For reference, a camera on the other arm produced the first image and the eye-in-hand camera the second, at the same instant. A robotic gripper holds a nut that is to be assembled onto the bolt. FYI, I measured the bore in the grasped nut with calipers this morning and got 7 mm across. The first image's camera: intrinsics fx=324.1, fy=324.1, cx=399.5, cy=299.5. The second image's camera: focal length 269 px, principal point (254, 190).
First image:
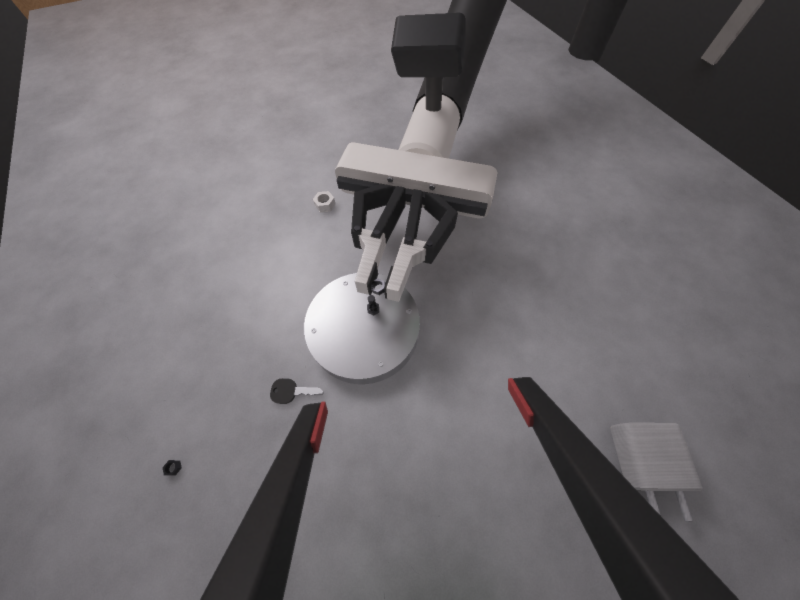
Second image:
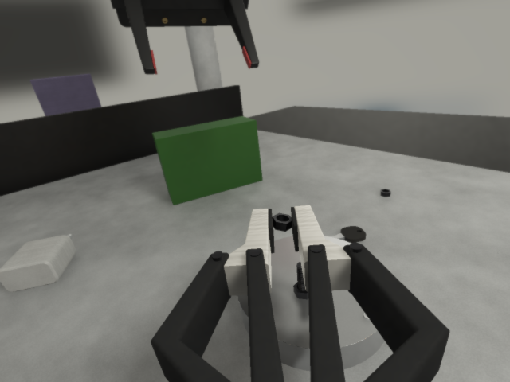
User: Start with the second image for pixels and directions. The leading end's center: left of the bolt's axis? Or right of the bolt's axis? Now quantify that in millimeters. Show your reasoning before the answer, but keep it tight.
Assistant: Leading end at (281, 226), bolt at (301, 264)
Gap along the axis ≈ 24.3 mm
Pushed straight on, it lands at (284, 262)
Its miss has a component of 17.0 px left
Scale that way ≈ 1.78 px/mm
Offset = 17.0 / 1.78 = 9.6 mm
Answer: left, 9.6 mm
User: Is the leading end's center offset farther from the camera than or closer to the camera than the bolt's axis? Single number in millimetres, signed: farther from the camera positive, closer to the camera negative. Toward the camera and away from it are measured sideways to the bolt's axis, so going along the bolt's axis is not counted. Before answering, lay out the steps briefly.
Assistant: The second image: leading end at (281, 226), bolt at (301, 264)
The first image: leading end at (379, 288), bolt at (371, 298)
Let g be the gap along the axis, d the offset away from the second image's camera, and s the offset to the right in the second image
s ≈ -9.6 mm
In the second image it looks 20.0 mm out along the axis: 0.76 g + 0.65 d + 0.03 s = 20.0
In the first image it looks 5.1 mm out along the axis: 0.47 g - 0.77 d + 0.44 s = 5.1
Solving: g = 24.3 mm, d = 2.7 mm
Answer: 2.7
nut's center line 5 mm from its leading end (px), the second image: (282, 218)
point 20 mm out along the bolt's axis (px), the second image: (300, 235)
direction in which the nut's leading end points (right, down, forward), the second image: [-0.06, 0.90, 0.43]
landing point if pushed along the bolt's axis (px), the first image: (381, 304)
